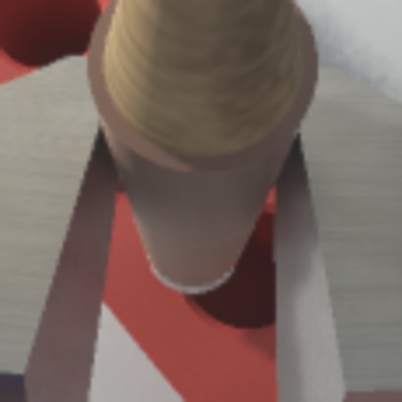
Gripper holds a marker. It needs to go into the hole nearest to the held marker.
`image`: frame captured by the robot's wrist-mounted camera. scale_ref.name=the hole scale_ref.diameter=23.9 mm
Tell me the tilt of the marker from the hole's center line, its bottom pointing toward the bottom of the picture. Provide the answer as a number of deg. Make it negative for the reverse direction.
0
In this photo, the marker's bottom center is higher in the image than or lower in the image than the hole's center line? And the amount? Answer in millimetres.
Higher, 2.7 mm
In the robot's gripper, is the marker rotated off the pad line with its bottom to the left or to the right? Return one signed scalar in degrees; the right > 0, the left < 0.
0
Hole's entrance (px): [249, 267]
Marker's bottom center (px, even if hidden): [192, 250]
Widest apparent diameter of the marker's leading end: 79 px
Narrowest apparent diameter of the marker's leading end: 74 px
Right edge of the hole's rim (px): [313, 264]
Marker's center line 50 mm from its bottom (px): [195, 201]
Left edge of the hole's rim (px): [185, 269]
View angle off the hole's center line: 7 degrees
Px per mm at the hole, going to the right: 5.4
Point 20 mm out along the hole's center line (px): [258, 254]
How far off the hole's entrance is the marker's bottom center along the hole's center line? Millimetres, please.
Hard to tell when looking along the axis: roughly 0 to 18 mm. A look from the side would settle it.
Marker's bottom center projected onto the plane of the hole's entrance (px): [192, 255]
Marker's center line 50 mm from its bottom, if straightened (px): [195, 201]
